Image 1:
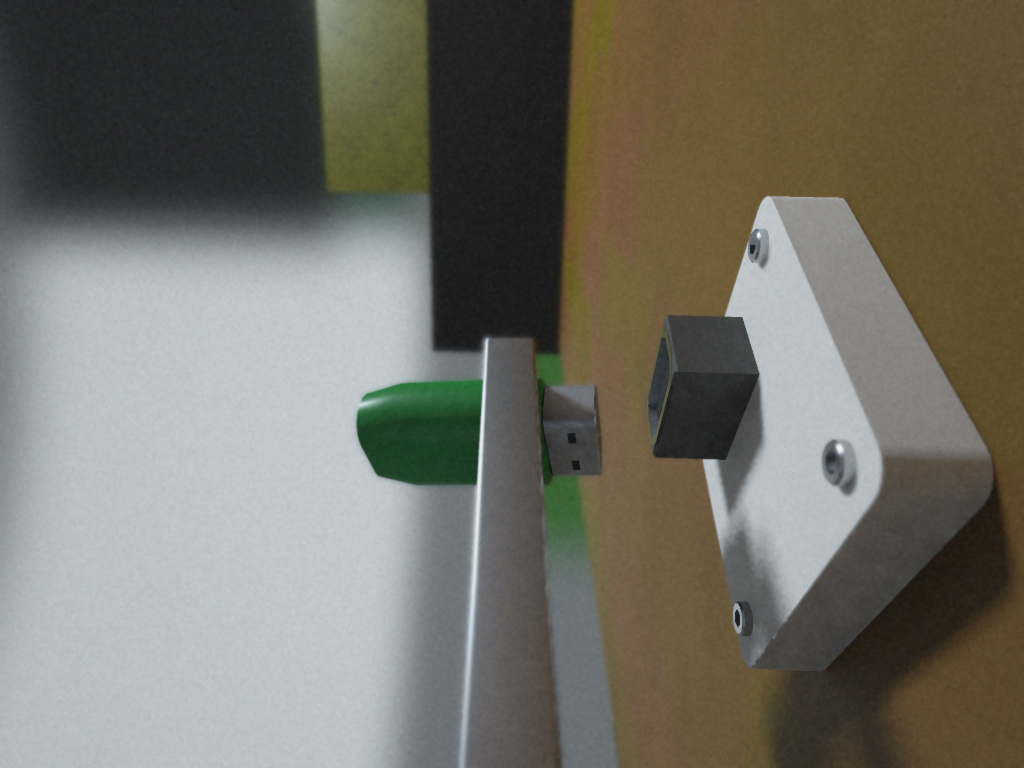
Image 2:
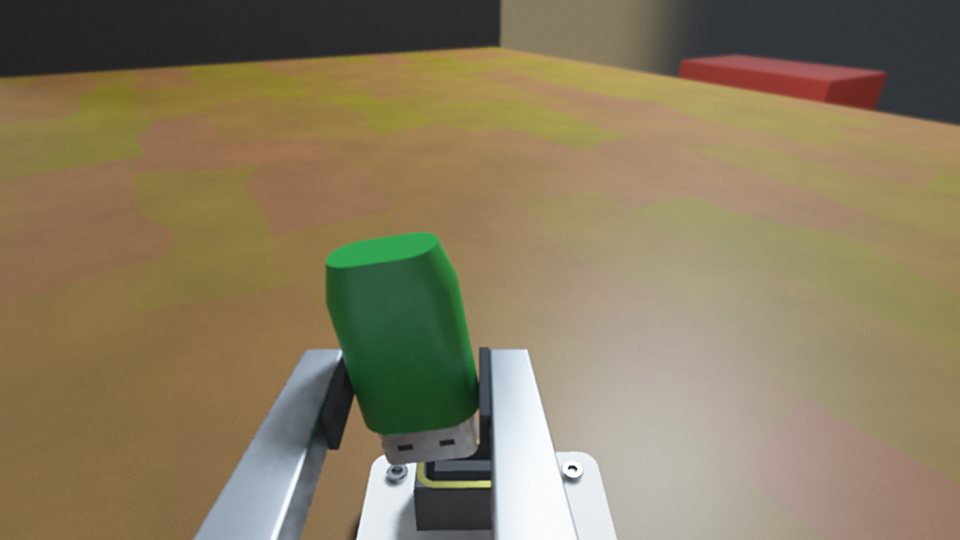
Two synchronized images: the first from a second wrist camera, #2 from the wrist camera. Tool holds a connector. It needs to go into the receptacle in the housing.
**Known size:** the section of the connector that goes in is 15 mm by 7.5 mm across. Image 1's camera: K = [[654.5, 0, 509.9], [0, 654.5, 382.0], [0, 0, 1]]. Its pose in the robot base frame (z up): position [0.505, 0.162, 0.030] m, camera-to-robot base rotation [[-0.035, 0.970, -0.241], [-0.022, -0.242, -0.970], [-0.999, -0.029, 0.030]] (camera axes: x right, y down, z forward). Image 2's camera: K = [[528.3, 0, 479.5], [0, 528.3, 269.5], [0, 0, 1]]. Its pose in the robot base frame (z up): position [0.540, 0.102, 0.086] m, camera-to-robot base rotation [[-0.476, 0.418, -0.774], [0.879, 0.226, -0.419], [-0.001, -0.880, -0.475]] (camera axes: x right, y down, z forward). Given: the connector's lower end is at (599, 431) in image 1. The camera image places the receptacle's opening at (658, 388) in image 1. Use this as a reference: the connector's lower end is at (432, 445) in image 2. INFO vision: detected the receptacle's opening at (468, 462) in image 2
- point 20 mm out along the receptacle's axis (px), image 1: (521, 384)
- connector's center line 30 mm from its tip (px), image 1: (407, 435)
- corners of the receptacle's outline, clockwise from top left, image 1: (664, 329), (671, 371), (653, 444), (647, 402)
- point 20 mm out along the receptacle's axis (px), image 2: (467, 374)
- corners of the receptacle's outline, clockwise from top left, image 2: (425, 444), (511, 444), (514, 481), (422, 482)
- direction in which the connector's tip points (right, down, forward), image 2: [0.16, 0.90, 0.42]
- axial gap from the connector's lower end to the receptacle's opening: 8 mm
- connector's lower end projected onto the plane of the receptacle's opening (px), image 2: (435, 480)
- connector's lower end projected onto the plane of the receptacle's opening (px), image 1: (655, 433)
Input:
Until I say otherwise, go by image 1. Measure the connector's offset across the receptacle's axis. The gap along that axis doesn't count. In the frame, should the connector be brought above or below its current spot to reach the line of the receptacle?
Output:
Above
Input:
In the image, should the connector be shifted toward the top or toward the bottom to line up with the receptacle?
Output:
Toward the top
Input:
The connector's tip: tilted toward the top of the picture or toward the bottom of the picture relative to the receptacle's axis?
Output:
up
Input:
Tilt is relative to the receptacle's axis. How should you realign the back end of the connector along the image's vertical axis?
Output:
Tilt it up
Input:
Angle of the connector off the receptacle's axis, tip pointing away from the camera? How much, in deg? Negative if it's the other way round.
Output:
-9
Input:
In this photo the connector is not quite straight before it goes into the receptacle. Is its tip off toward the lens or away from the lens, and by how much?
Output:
Toward the lens, 9°
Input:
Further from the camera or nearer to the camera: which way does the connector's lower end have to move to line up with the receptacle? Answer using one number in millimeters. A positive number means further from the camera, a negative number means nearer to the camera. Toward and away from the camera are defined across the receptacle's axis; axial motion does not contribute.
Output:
-2
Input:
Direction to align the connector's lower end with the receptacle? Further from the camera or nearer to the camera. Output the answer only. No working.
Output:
nearer
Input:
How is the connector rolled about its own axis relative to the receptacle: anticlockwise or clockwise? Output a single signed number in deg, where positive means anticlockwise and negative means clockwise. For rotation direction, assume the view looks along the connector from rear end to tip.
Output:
-1
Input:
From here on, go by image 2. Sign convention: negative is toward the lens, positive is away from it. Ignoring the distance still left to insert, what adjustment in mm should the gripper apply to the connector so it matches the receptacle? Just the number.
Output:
3
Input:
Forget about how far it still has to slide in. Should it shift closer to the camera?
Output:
No
